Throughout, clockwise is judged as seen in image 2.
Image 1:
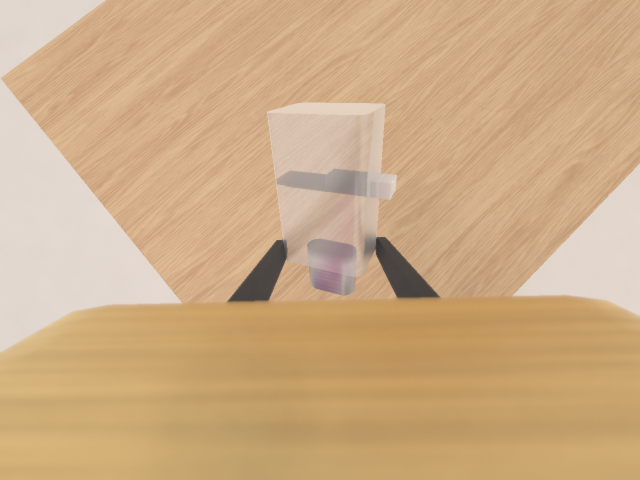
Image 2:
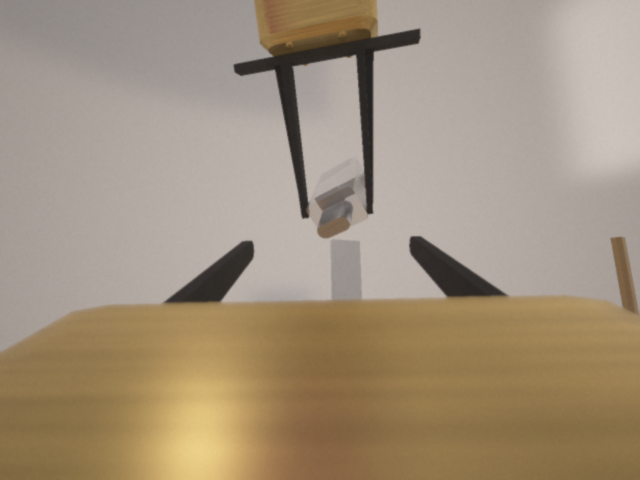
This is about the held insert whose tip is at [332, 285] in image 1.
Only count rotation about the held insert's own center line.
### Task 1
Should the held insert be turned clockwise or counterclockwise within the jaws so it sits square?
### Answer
clockwise
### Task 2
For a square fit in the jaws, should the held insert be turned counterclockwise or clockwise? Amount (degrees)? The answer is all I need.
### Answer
23° clockwise
